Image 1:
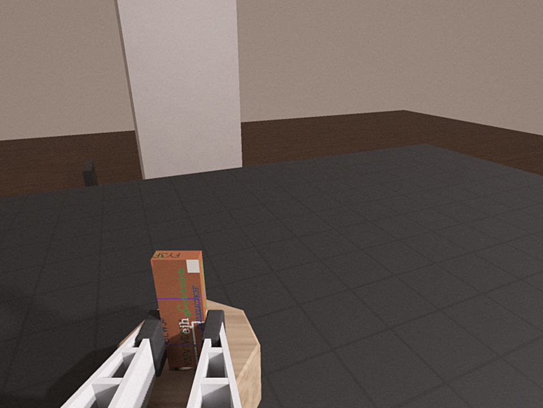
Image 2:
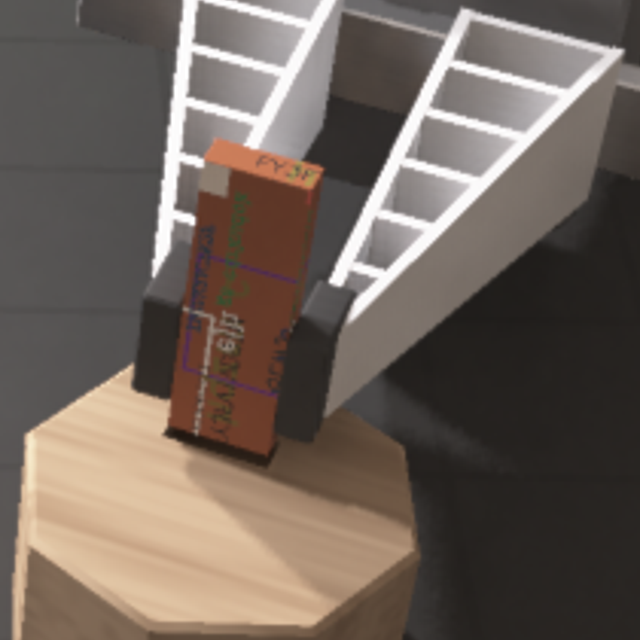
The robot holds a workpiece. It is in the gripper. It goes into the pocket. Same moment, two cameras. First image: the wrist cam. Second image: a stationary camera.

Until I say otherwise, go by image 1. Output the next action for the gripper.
It's lined up and straight, so guide it straight in.
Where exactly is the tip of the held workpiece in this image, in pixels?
(190, 361)
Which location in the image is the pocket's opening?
(191, 363)
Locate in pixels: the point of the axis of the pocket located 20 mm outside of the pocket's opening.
(186, 324)
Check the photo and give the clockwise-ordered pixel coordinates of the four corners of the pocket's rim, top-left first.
(172, 357), (213, 357), (210, 370), (168, 370)
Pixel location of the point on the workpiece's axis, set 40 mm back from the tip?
(179, 277)
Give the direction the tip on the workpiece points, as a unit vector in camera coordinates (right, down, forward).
[0.00, 0.92, 0.40]
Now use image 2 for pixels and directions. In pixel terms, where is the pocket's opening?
(221, 439)
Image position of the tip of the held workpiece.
(223, 429)
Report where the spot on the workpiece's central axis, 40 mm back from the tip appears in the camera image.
(255, 216)
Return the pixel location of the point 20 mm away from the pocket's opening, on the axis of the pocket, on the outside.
(236, 336)
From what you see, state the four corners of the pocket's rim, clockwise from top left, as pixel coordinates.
(176, 409), (281, 441), (267, 468), (161, 436)
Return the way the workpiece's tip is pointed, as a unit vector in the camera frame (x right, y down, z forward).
[-0.03, 0.69, 0.73]
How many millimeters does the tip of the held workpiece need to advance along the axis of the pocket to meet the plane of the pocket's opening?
1.6 mm
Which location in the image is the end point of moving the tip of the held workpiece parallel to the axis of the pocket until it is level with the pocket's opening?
(222, 437)
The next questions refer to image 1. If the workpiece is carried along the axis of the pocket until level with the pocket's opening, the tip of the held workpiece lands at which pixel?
(191, 364)
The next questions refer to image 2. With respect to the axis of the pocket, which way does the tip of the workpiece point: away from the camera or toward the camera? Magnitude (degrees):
0°
